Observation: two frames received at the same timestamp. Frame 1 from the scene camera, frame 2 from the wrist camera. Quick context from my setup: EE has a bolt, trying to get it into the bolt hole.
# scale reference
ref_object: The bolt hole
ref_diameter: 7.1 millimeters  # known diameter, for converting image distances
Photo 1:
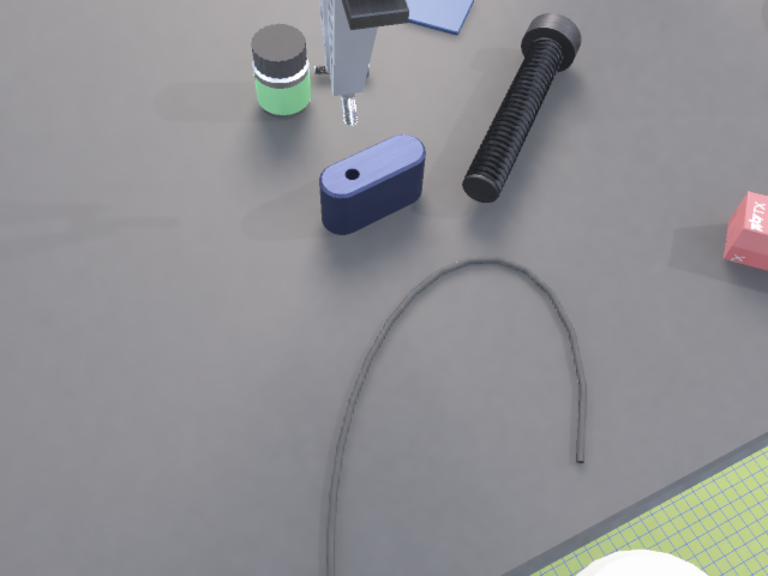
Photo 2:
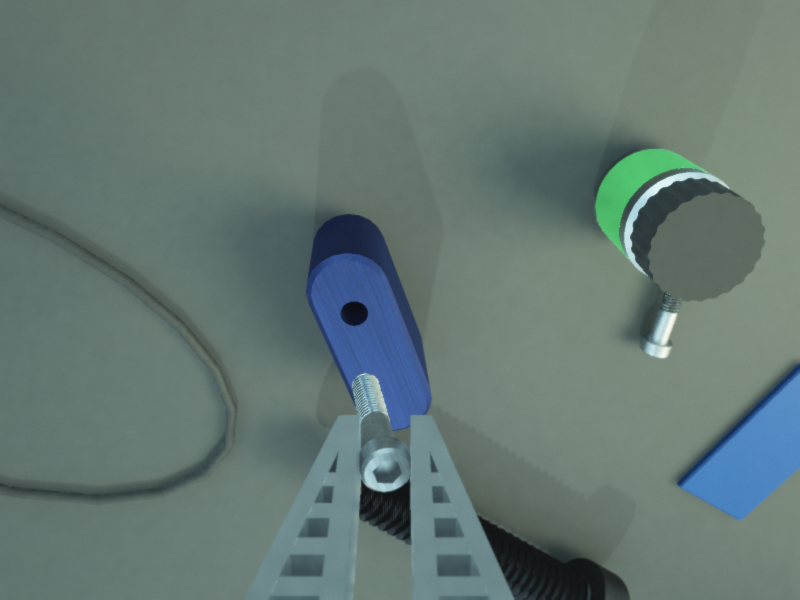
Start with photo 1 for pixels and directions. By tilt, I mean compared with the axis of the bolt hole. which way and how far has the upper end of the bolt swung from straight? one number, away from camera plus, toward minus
+6°
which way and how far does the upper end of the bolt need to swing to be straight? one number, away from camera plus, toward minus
-6°
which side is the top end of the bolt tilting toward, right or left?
left
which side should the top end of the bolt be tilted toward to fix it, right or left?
right
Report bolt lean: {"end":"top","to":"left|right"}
{"end":"top","to":"left"}
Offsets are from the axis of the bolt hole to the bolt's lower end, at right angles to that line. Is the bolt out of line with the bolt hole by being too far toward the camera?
No
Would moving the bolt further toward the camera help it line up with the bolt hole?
Yes
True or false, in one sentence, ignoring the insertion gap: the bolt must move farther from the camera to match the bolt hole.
False, it must not move farther from the camera.
